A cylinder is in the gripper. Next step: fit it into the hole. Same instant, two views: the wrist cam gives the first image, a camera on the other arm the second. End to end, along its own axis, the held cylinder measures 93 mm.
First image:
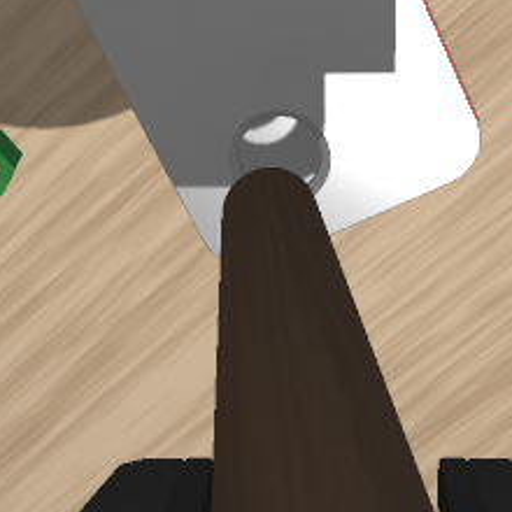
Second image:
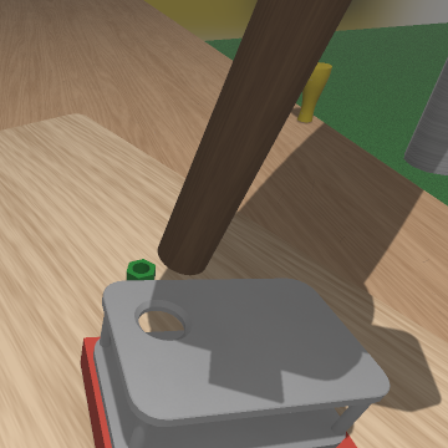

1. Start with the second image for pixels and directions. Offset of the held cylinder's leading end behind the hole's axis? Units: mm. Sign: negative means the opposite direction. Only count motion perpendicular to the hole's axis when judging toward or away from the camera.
0.1

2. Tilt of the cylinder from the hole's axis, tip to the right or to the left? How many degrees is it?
Left, 7 deg

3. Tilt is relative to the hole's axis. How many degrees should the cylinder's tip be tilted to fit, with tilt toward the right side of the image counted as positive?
7°

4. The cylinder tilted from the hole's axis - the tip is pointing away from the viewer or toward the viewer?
Away

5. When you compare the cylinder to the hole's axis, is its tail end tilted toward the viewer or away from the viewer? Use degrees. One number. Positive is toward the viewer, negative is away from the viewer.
7

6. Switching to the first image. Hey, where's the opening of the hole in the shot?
(279, 159)

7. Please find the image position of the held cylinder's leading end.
(270, 214)

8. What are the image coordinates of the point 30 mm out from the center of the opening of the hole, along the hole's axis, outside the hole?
(269, 217)

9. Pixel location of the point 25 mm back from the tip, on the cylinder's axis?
(278, 264)

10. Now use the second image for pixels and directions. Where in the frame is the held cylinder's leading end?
(182, 256)

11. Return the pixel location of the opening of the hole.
(163, 319)

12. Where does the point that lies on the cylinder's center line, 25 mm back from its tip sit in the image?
(212, 193)

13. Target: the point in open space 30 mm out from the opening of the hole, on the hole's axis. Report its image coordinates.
(183, 253)

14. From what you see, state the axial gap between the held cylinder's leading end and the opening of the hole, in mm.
28.6 mm

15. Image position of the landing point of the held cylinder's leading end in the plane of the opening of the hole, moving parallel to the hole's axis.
(163, 319)

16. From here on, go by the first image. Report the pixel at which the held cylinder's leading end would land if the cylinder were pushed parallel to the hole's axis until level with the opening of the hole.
(279, 159)

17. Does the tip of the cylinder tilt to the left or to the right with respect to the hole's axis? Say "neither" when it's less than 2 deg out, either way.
Left

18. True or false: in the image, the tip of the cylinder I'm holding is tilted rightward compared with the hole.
False
